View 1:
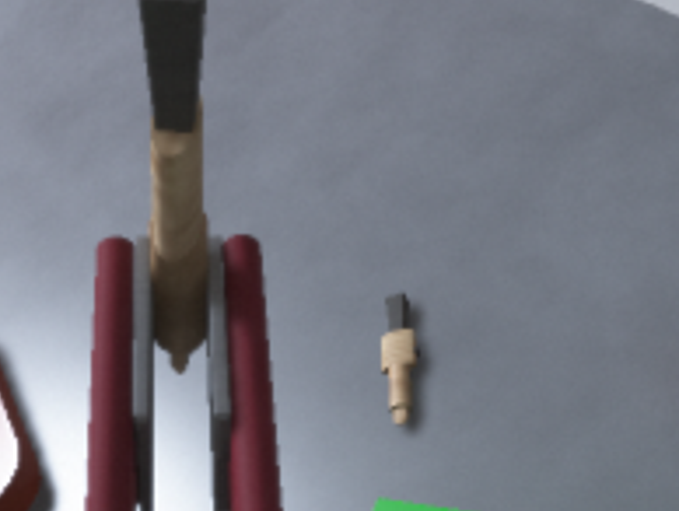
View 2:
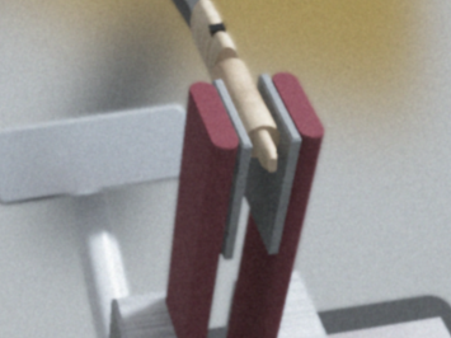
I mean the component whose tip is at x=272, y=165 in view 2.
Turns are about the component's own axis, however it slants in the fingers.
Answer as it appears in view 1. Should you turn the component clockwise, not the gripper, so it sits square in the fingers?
no
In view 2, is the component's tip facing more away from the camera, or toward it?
toward
